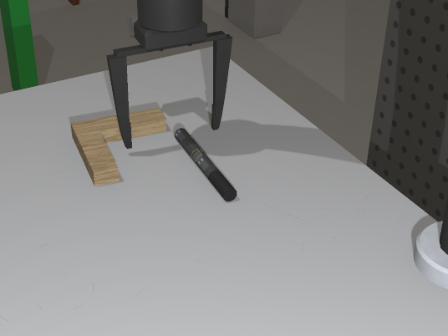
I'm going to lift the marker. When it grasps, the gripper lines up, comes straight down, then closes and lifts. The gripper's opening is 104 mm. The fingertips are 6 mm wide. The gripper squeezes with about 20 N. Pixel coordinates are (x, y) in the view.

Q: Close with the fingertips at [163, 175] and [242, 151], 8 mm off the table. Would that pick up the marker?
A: Yes
